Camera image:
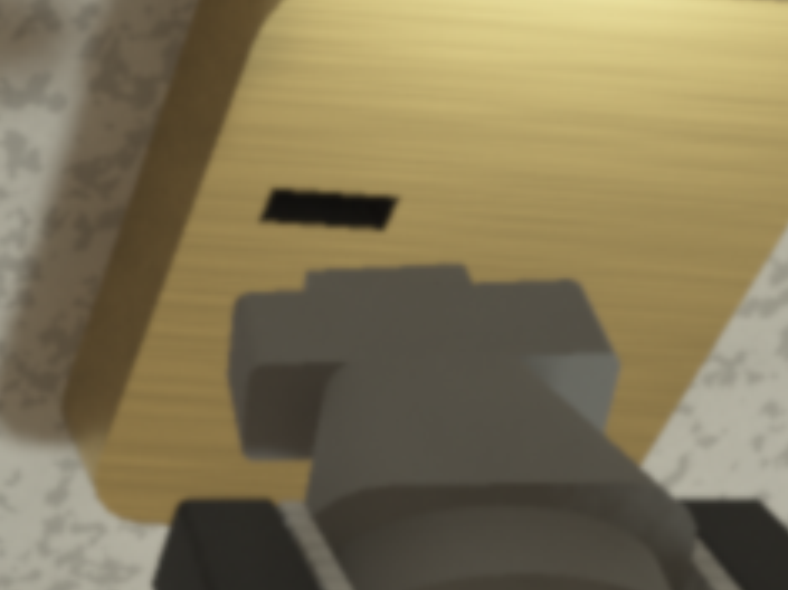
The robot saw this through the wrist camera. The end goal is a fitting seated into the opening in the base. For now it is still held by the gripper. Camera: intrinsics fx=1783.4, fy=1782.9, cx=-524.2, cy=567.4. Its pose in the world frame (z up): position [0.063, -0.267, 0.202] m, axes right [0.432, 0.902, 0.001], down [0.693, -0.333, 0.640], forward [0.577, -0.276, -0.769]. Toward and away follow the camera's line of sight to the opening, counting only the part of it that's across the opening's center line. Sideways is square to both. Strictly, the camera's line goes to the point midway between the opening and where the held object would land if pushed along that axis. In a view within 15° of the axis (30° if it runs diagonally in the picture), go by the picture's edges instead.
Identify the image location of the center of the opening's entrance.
(329, 209)
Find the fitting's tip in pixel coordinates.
(380, 283)
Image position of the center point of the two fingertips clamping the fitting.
(450, 545)
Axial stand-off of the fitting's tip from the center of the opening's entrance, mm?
28 mm
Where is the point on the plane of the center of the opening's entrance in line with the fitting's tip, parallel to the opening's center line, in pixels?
(292, 166)
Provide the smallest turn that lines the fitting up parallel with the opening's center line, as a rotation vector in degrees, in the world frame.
[-11, 6, 0]
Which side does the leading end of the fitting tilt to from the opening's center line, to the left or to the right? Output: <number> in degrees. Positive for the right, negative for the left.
9
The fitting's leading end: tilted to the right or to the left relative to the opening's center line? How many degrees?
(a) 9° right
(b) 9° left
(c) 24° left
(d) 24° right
a
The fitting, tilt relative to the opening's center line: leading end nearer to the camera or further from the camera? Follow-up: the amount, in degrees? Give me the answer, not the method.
further, 9°
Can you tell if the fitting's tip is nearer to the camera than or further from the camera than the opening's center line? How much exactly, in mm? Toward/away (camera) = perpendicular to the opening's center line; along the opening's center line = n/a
nearer, 9 mm
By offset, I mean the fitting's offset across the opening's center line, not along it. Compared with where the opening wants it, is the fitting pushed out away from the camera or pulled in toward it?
Pulled in
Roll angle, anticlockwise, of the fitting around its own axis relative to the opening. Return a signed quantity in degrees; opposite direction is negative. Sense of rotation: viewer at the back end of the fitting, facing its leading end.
15
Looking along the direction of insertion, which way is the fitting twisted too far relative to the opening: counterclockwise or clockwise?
counterclockwise
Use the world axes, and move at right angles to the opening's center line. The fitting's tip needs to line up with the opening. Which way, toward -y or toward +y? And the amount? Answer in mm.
+y, 3 mm
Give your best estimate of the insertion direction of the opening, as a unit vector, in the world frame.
[0.00, 0.00, -1.00]
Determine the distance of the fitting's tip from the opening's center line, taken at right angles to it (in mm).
9 mm
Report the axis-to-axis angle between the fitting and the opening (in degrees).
12°
